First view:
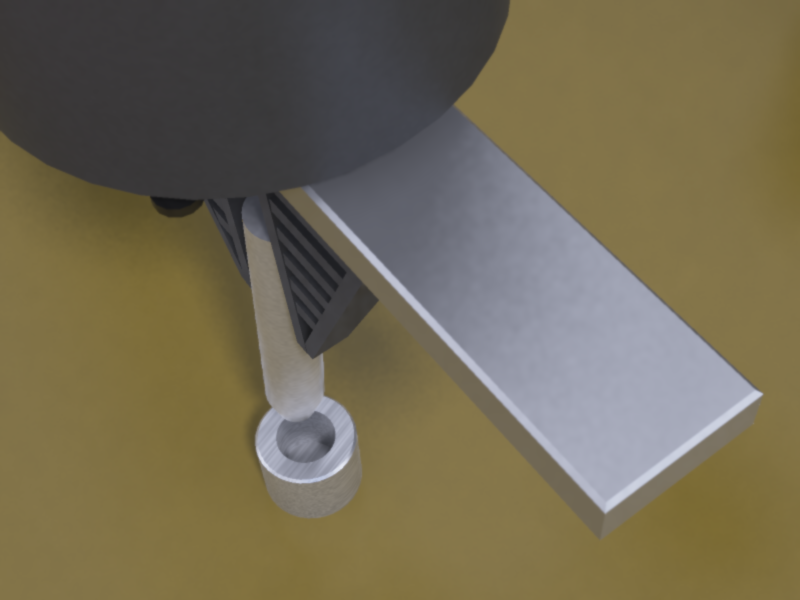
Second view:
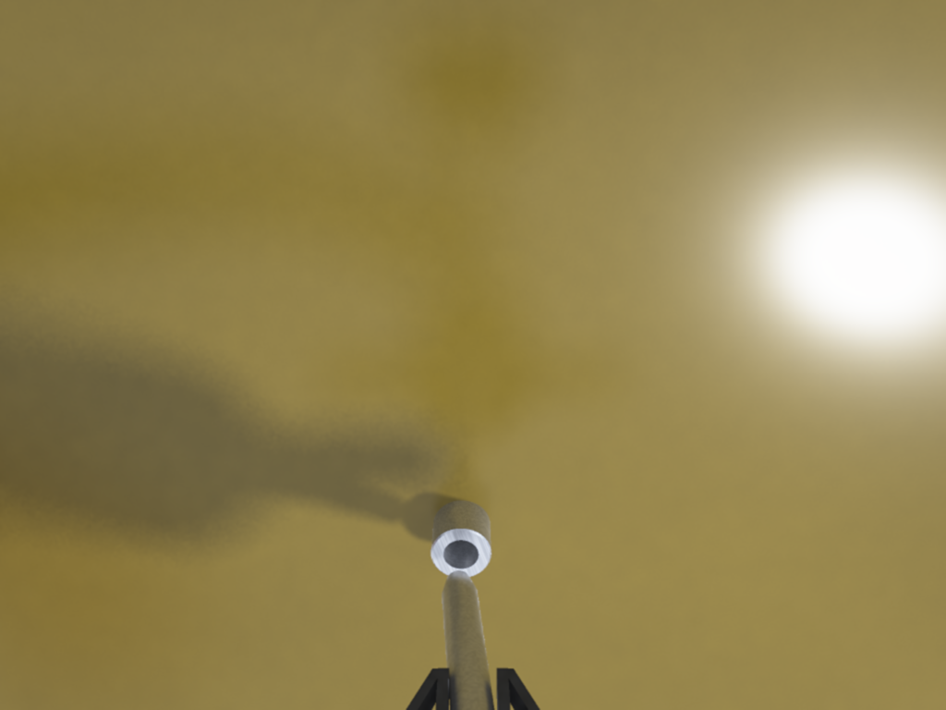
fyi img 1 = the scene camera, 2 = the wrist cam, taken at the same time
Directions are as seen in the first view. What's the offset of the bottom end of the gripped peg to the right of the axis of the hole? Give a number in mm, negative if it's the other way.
0

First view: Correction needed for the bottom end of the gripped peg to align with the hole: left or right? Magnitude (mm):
0 mm

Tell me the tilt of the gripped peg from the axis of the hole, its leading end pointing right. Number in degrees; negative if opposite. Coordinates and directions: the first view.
-3

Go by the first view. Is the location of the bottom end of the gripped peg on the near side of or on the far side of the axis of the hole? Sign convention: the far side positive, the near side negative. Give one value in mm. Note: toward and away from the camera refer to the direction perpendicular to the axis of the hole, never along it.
0

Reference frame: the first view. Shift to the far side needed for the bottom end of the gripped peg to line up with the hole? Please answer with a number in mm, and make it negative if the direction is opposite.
0

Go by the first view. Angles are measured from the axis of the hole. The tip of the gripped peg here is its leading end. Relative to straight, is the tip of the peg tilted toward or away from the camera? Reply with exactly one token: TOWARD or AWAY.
AWAY

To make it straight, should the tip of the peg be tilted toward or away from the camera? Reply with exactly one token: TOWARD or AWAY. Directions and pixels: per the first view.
TOWARD
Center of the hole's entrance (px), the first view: (305, 436)
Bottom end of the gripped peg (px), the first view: (296, 404)
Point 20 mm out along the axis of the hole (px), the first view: (292, 370)
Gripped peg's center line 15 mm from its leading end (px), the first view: (292, 359)
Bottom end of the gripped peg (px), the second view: (458, 580)
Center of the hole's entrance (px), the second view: (461, 554)
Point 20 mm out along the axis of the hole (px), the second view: (459, 609)
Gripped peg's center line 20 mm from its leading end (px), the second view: (464, 640)
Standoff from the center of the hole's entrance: 10 mm
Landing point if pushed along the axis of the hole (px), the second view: (458, 555)
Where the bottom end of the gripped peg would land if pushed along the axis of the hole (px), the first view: (302, 434)
